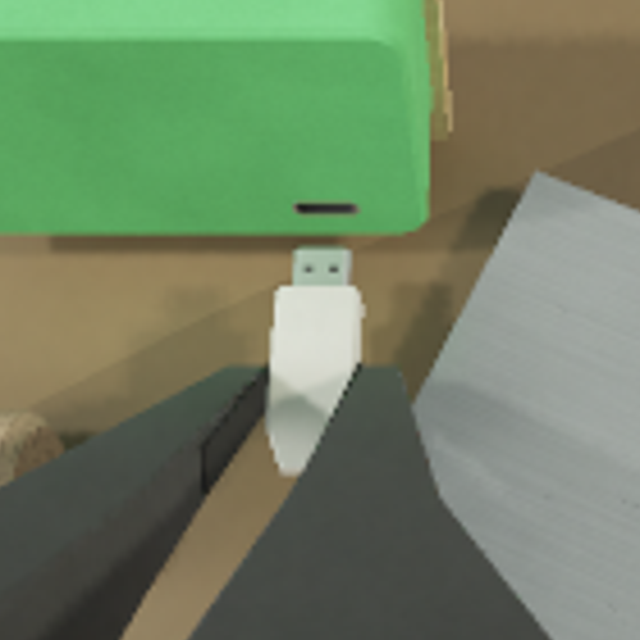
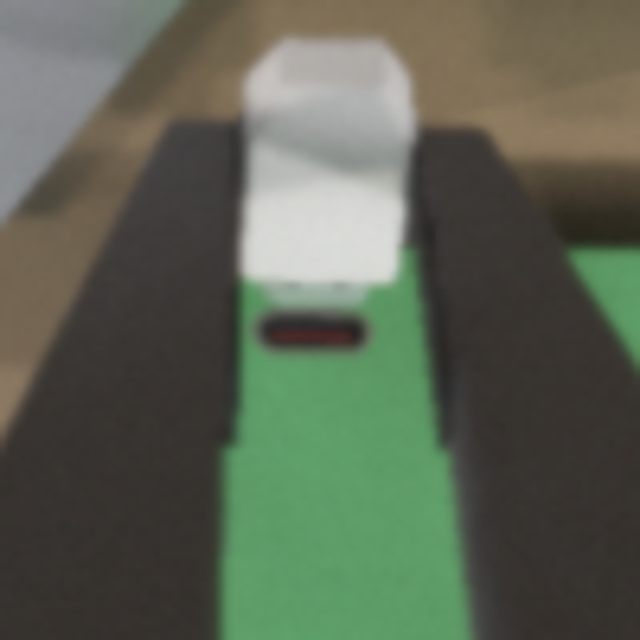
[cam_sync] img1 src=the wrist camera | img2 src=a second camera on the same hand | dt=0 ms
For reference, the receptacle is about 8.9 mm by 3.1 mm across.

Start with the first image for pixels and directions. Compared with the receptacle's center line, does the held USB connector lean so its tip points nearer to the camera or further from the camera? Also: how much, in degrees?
0°

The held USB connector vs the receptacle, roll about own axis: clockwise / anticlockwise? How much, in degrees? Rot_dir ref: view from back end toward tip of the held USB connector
0°

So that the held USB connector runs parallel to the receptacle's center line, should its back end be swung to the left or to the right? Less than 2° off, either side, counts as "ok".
ok

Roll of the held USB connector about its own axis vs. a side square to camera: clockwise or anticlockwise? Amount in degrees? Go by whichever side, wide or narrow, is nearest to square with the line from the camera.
Can't tell exactly from this view: probably between 13° clockwise and 24° anticlockwise. A closer look or another angle would help.
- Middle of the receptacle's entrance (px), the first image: (326, 208)
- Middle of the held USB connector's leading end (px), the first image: (323, 251)
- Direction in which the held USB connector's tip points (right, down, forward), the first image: [0.00, -0.92, 0.40]
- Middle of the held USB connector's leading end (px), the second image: (315, 290)
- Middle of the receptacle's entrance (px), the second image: (312, 331)
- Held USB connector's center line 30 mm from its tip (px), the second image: (330, 88)
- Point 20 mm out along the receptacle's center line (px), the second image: (321, 210)
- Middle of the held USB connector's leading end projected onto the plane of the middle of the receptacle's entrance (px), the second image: (312, 331)
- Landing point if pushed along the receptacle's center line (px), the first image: (326, 208)
